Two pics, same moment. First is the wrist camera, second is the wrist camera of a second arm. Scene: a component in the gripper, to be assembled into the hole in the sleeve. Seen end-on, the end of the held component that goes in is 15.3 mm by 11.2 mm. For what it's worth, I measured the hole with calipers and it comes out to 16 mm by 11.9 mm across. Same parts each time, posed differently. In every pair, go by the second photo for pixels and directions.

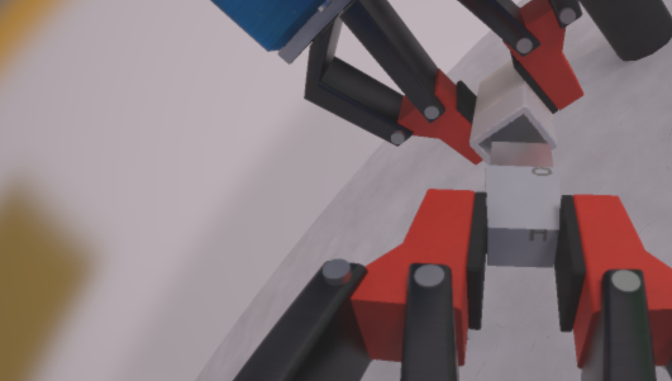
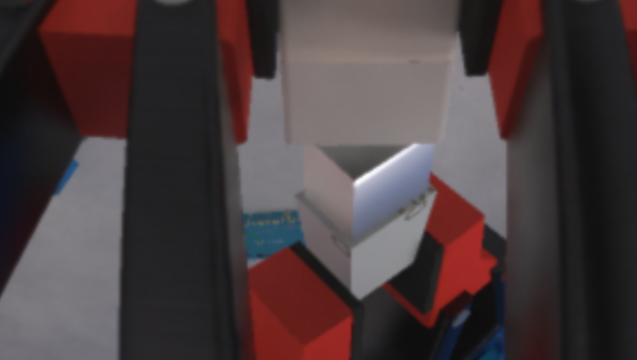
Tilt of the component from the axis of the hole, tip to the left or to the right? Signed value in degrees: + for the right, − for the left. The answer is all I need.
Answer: 0.2
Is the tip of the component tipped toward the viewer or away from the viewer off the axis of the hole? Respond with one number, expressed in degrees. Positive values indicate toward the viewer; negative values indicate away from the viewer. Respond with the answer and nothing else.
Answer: -0.2
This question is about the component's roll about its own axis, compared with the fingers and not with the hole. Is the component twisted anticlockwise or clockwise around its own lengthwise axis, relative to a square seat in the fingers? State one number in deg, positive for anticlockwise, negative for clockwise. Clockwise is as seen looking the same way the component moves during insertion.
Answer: 0.0
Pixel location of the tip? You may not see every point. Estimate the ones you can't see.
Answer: (369, 134)
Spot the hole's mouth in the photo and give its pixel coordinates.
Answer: (362, 102)

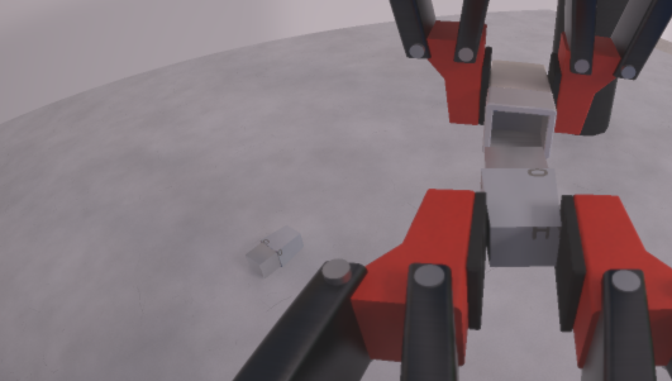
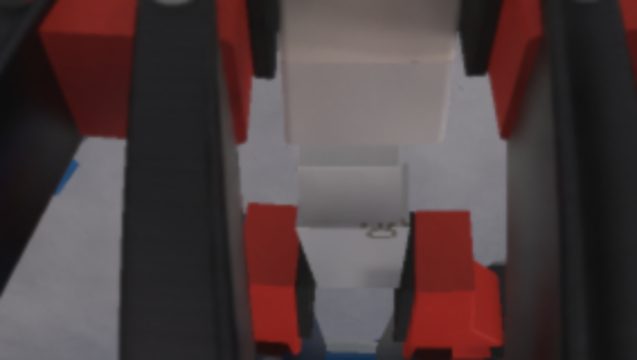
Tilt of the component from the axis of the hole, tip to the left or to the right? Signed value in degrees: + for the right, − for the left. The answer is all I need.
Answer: -3.9
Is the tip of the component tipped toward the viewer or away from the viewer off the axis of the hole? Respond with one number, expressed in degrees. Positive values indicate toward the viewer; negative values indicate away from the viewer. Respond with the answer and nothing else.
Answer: 0.0
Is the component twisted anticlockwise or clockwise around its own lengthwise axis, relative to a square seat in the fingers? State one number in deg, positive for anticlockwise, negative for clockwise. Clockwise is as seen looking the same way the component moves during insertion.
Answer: 0.0
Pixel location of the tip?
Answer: (349, 139)
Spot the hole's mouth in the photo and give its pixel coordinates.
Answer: (362, 102)

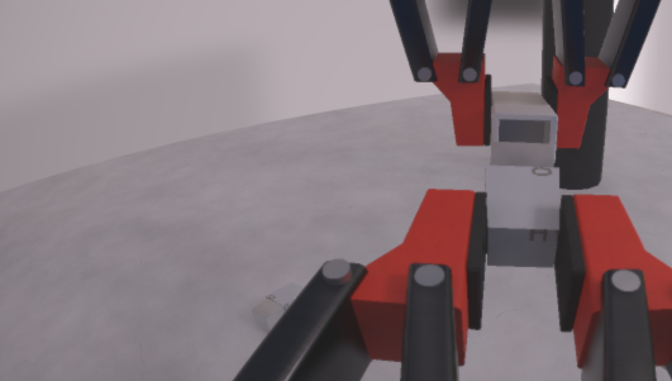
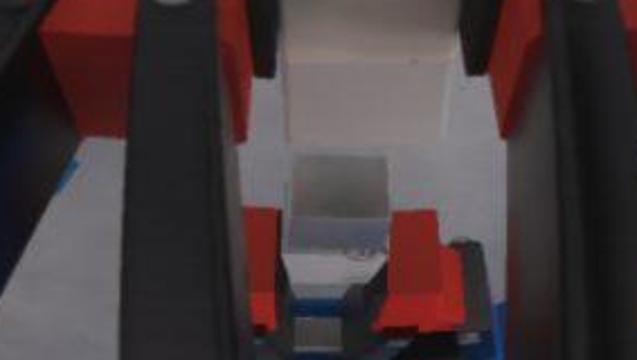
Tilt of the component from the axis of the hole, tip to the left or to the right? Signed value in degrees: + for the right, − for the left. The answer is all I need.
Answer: 3.2
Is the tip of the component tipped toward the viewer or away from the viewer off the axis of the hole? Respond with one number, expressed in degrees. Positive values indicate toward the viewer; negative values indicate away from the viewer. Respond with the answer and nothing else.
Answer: 14.0
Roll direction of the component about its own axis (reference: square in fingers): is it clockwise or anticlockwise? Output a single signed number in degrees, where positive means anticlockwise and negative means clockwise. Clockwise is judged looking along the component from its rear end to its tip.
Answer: 0.0
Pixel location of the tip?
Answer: (340, 186)
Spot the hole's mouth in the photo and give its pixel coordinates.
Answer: (362, 102)

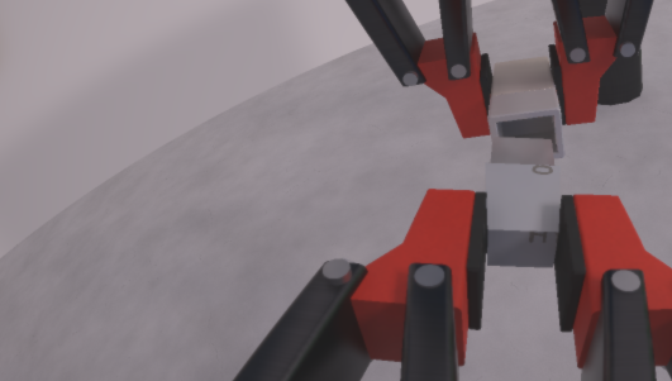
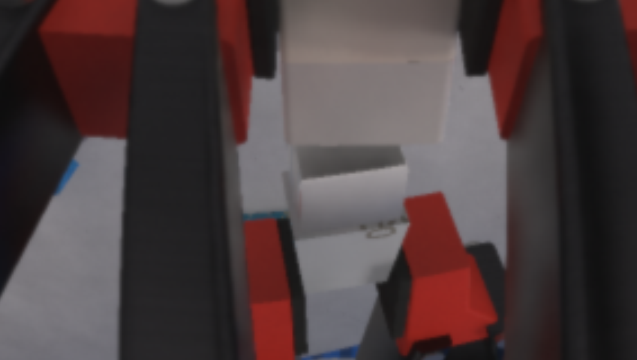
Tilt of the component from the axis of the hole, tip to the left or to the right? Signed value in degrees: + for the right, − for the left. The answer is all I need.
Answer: 1.1
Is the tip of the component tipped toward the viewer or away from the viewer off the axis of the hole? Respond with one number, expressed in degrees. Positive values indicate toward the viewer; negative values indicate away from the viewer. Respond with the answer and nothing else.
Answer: 2.9
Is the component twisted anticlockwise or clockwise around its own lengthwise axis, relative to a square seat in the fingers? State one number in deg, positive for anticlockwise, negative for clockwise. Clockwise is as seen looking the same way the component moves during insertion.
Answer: 0.0
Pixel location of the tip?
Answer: (346, 143)
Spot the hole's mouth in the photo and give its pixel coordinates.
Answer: (362, 102)
